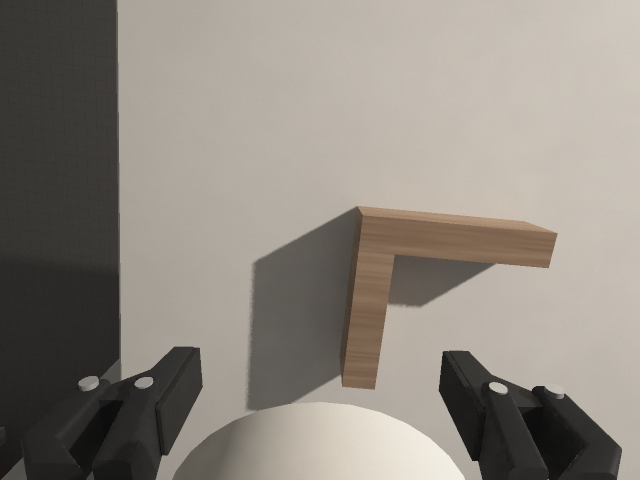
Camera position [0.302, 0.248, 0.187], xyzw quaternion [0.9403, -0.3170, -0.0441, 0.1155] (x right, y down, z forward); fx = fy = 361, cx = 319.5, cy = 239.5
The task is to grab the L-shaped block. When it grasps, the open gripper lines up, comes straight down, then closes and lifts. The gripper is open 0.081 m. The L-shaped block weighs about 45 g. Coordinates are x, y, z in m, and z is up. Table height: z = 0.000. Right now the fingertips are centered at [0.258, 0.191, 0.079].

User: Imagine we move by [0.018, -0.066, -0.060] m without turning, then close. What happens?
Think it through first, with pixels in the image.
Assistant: Open fingertips: [348, 371] and [502, 373]
Their height above the table: 0.020 m
Way in: a finger hits the L-shaped block at [348, 386].
Answer: A finger hits the L-shaped block on the way in.
